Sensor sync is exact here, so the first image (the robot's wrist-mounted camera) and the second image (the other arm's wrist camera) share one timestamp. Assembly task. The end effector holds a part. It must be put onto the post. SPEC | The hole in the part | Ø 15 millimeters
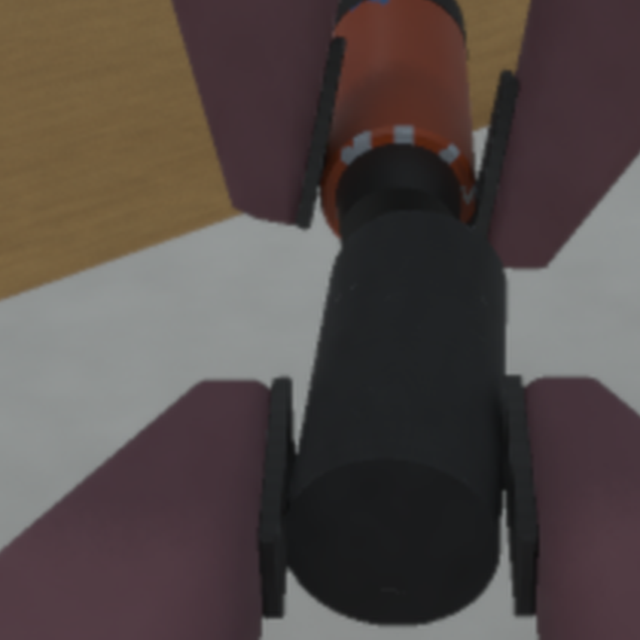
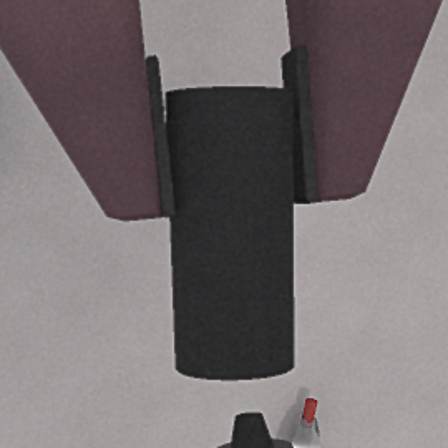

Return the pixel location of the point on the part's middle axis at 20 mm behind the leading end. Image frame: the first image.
(406, 403)
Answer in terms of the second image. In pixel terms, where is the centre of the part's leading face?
(234, 368)
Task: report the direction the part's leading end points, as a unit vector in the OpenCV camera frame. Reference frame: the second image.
[0.02, 0.97, 0.25]
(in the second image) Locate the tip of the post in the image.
(248, 415)
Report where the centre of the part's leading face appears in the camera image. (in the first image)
(418, 286)
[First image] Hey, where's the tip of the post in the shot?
(399, 266)
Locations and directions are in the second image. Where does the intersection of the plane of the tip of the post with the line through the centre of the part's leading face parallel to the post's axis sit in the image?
(240, 421)
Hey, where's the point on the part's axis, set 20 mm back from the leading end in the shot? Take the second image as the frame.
(232, 233)
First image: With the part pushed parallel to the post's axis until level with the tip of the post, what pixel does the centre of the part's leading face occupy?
(417, 241)
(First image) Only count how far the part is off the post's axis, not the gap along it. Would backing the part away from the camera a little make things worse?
No
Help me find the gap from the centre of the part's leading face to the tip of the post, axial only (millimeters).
8
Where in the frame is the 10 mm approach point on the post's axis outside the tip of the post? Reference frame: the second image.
(242, 352)
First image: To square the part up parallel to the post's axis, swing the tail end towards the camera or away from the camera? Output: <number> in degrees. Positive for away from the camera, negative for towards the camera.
2
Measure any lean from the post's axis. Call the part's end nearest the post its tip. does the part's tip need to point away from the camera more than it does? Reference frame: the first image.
no
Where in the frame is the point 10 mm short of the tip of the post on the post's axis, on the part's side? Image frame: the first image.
(400, 320)
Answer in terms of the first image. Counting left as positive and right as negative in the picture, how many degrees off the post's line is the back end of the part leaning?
4°
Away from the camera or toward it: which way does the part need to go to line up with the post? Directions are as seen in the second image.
away
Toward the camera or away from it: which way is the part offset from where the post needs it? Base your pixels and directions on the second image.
Toward
